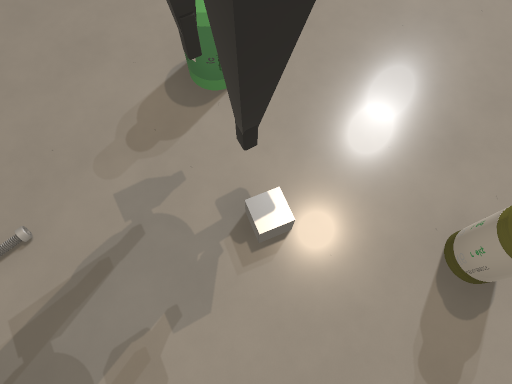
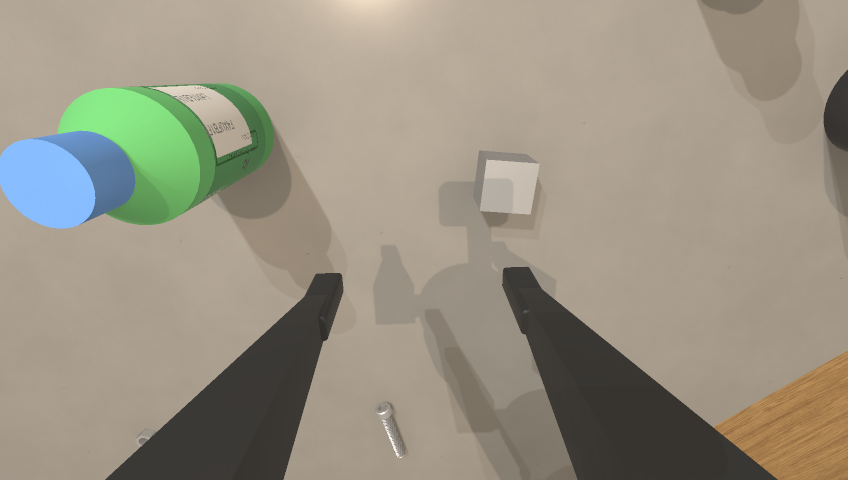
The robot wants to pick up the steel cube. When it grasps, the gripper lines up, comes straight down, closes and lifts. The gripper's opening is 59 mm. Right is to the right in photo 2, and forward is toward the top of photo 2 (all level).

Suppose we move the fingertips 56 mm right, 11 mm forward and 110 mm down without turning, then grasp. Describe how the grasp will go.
It's held firmly, and lifts cleanly.

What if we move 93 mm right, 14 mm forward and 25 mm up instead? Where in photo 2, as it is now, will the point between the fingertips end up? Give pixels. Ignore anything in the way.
[728, 275]

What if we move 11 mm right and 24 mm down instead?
[446, 253]

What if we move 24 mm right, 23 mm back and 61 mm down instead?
[466, 265]

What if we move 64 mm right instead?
[593, 278]
